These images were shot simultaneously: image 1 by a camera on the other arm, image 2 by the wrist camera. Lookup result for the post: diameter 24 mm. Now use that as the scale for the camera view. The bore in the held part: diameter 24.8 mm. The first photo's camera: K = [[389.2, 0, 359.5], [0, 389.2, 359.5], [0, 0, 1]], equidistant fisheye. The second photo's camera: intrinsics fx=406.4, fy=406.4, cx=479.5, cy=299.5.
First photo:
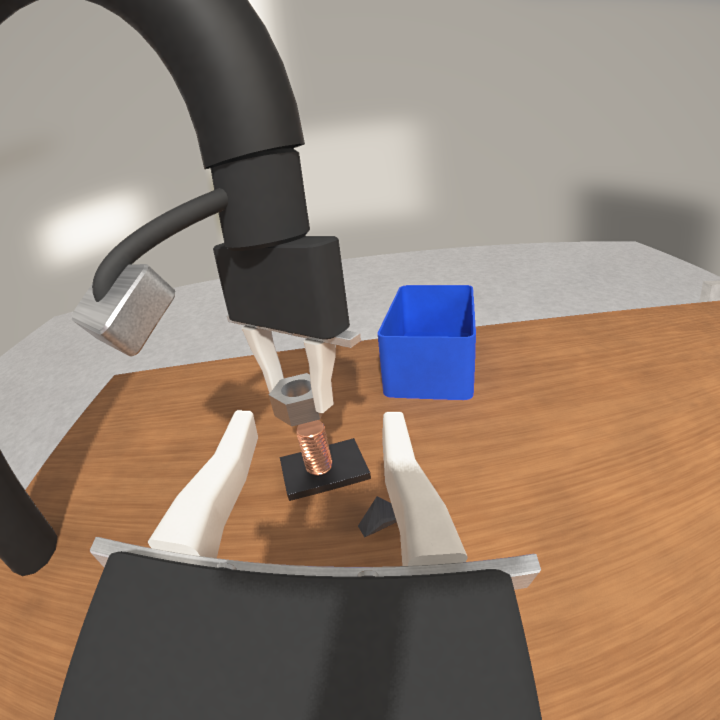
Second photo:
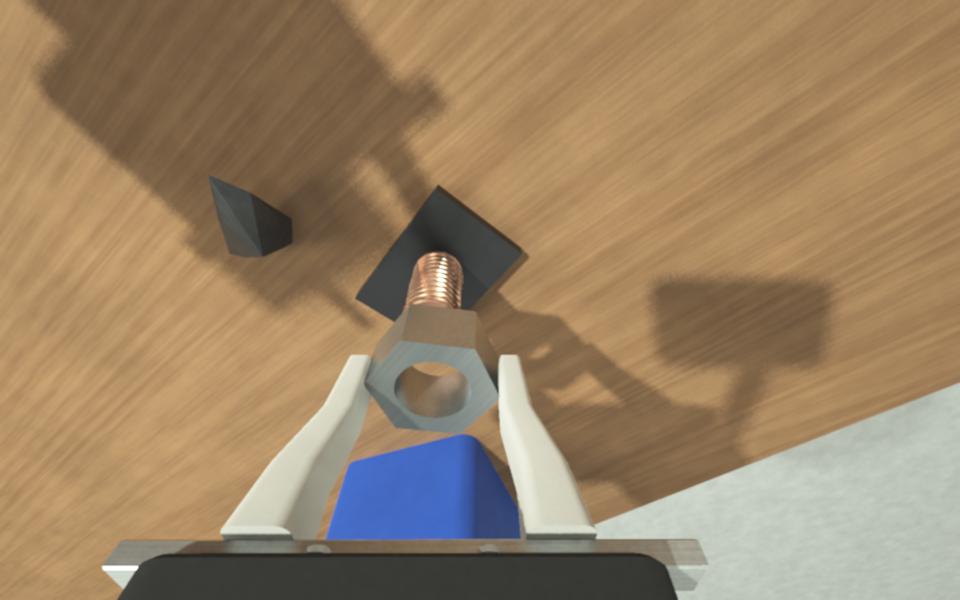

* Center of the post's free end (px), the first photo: (310, 427)
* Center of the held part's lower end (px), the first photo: (301, 409)
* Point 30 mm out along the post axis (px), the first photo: (303, 396)
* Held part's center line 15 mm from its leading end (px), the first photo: (298, 393)
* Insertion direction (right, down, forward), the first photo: [0.11, 0.88, 0.47]
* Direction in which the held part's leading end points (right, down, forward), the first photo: [0.11, 0.88, 0.47]
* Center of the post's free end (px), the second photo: (429, 324)
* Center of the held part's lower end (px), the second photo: (438, 350)
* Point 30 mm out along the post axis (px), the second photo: (420, 377)
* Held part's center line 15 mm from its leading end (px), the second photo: (434, 379)
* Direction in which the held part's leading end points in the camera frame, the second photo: [0.00, -0.54, 0.84]
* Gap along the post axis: 16.3 mm
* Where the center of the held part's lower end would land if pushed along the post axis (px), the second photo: (441, 324)
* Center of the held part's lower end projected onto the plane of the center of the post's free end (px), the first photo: (305, 425)
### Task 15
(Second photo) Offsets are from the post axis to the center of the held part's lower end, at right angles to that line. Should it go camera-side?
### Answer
No.
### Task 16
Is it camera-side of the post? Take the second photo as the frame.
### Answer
Yes.
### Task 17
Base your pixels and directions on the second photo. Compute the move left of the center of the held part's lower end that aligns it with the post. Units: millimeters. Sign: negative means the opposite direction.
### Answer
4.6
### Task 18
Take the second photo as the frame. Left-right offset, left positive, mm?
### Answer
-4.6 mm
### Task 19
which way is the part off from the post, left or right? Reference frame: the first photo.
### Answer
left
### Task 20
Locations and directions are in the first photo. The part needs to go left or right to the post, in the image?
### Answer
Right
